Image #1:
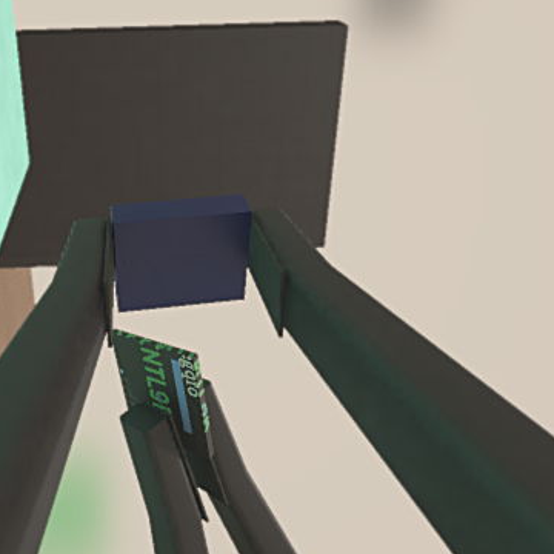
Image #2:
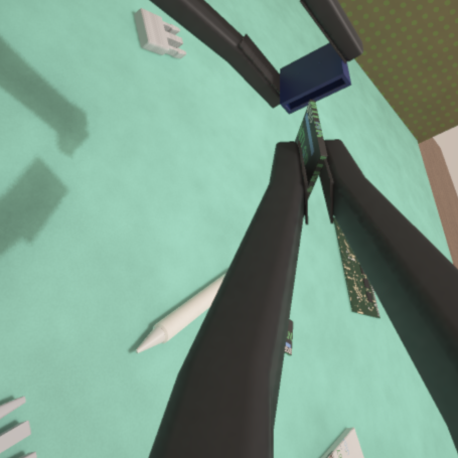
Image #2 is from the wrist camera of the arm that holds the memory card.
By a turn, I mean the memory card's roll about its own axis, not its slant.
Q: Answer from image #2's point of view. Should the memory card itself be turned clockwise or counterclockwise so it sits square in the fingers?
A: Counterclockwise
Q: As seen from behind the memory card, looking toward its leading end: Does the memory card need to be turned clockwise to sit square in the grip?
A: No
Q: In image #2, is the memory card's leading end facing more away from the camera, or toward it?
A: Away
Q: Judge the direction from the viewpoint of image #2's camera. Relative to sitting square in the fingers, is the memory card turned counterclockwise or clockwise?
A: Clockwise
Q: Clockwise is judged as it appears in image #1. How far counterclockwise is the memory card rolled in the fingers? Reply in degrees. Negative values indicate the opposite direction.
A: 18
